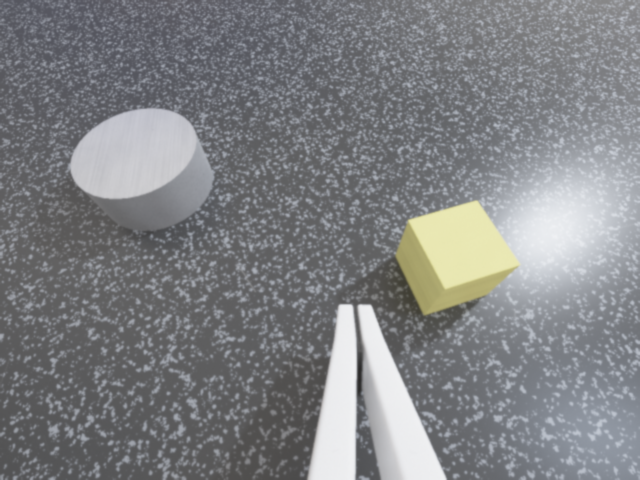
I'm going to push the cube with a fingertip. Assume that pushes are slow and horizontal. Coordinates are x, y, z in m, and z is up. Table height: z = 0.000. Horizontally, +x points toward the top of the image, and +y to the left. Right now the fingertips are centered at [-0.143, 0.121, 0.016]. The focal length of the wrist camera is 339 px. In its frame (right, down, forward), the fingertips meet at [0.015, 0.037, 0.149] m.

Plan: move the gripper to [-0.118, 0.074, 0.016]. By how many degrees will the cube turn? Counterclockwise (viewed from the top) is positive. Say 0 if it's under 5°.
18

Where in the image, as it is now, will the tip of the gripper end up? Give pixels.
[450, 273]

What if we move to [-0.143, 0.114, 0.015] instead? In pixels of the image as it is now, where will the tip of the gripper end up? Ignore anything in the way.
[368, 325]

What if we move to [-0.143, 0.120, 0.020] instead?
[355, 322]

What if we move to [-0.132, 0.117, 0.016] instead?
[360, 301]
